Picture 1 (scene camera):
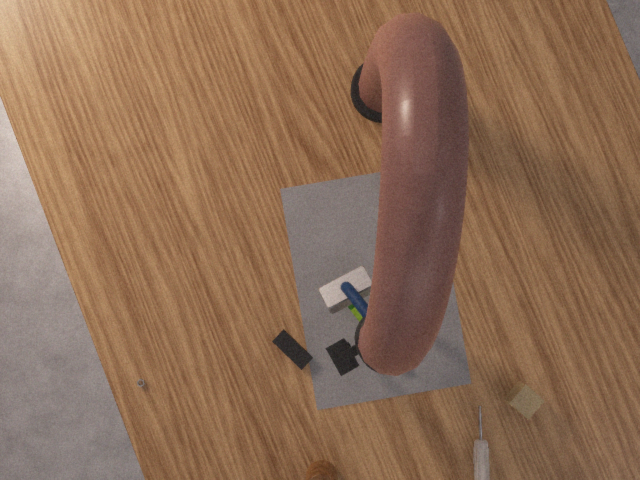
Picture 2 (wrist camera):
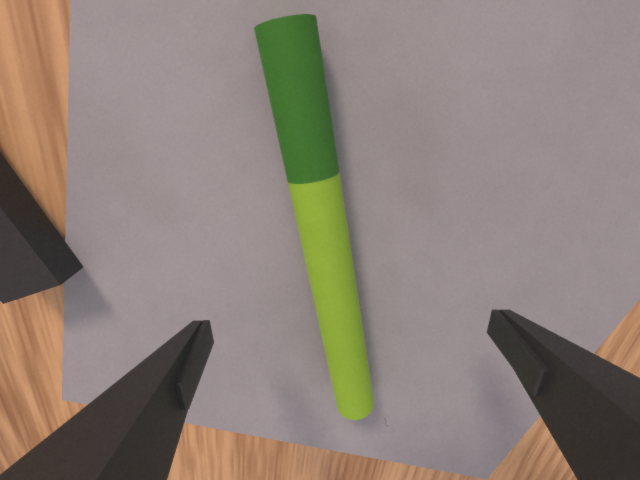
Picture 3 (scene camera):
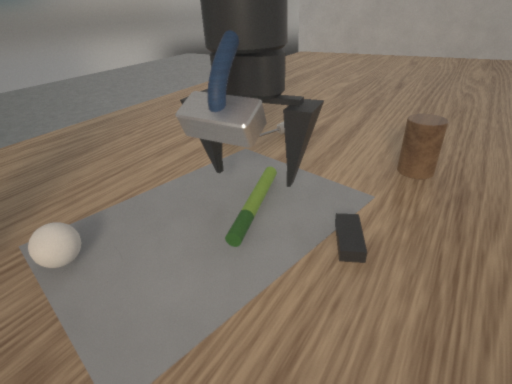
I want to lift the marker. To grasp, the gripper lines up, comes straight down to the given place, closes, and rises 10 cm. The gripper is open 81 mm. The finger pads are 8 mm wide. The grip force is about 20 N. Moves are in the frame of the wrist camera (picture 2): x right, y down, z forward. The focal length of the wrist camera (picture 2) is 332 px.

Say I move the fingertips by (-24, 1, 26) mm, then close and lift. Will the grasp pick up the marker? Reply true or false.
true

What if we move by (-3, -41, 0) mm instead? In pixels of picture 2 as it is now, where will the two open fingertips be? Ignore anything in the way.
(200, 191) and (476, 182)

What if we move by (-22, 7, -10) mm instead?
(116, 366) and (423, 355)

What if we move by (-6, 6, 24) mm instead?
(218, 329) and (438, 321)

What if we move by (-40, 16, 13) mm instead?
(103, 369) and (348, 360)
